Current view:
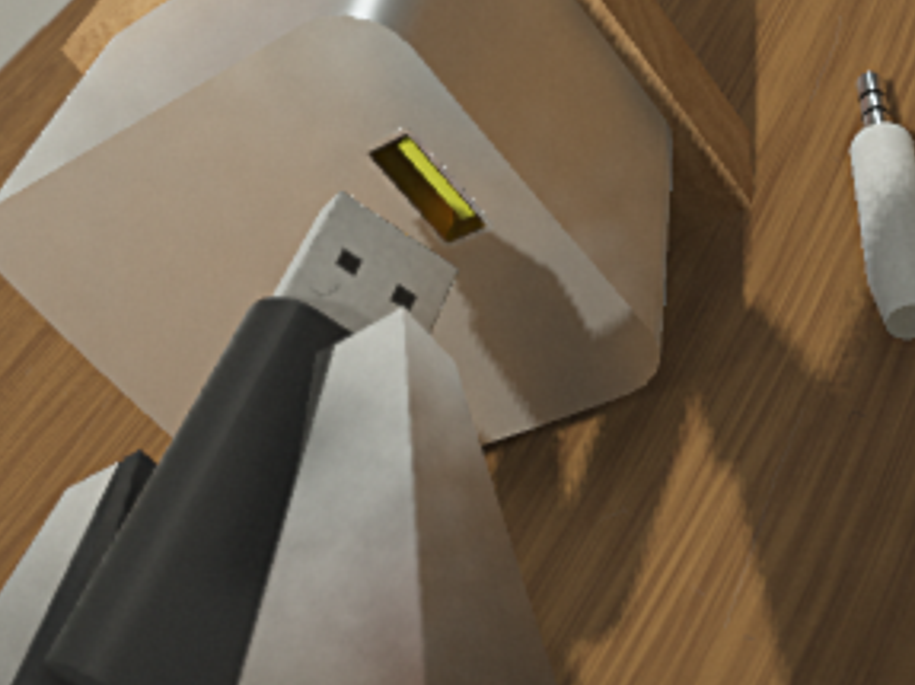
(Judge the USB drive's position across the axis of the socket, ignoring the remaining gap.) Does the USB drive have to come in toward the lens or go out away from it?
out
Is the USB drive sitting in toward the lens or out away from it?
in
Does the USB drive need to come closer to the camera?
No.
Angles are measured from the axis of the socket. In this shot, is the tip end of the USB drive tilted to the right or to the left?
It's tilted to the right.
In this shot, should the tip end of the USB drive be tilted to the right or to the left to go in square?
It should be tilted to the left.
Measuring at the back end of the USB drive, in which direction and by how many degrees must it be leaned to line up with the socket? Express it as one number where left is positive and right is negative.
-7°
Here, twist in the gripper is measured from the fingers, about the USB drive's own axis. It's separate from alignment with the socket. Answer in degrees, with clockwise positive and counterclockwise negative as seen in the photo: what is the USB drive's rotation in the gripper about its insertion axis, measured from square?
-21°
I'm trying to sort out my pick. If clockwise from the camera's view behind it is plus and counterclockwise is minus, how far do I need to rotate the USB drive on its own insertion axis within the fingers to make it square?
21°
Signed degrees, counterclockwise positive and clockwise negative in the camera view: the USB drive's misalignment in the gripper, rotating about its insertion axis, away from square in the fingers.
21°
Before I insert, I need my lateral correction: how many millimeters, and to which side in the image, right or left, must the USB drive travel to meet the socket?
1.8 mm, right
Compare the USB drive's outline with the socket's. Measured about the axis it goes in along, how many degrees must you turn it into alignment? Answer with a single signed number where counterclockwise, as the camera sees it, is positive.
-20 degrees
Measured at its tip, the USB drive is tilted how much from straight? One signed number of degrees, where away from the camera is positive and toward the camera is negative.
-11°
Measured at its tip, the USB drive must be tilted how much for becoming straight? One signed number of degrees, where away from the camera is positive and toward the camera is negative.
+11°
